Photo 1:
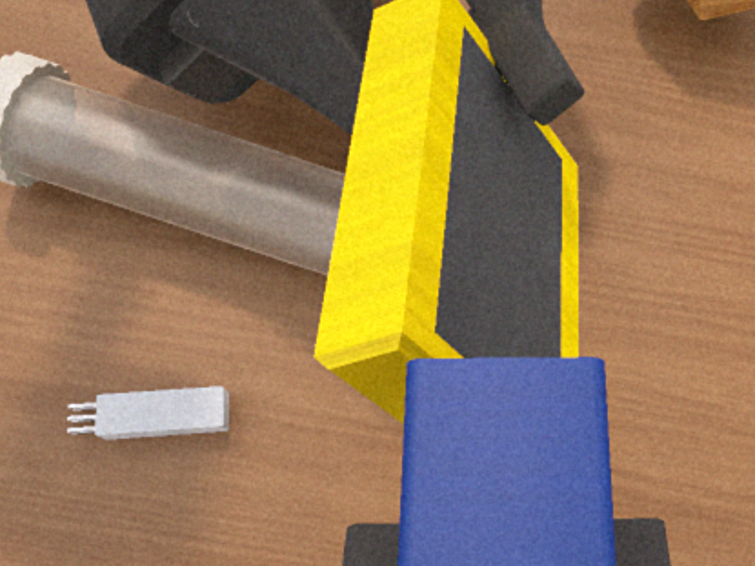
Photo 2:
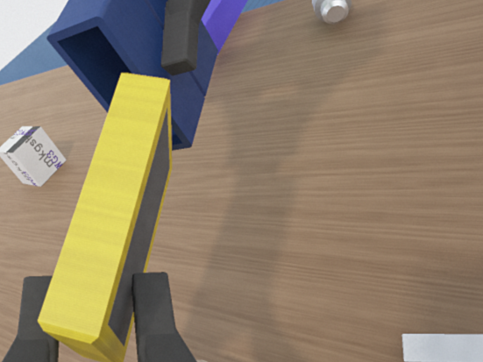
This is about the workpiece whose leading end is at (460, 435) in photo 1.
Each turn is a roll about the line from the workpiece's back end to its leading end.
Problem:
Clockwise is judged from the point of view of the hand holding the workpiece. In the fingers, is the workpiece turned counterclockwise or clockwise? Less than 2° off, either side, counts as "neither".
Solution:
counterclockwise
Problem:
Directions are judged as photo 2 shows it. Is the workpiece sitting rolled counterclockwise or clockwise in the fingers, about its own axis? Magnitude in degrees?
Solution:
9° counterclockwise
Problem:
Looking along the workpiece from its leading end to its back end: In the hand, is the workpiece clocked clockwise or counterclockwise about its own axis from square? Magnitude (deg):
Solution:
9° clockwise
